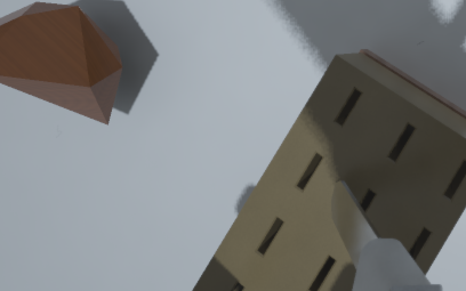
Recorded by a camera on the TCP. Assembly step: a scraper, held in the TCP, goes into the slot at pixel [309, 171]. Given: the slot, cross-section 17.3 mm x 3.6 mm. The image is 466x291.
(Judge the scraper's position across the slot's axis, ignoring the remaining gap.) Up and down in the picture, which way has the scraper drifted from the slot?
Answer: Down

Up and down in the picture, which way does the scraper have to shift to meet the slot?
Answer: Up

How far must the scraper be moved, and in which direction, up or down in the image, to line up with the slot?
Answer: 7.8 mm up

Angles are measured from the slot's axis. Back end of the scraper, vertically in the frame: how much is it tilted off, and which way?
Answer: 3°, down

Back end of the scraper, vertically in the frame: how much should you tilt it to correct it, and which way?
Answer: 3°, up

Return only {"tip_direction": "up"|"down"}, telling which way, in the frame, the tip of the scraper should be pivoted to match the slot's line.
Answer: {"tip_direction": "down"}

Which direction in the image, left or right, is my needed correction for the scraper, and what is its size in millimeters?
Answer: Left, 12.2 mm

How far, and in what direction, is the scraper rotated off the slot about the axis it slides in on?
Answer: 19 degrees counterclockwise

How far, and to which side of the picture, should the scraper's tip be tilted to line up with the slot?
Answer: 31° to the right

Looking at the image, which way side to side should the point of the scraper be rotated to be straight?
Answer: Right

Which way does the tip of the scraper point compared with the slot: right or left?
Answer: Left
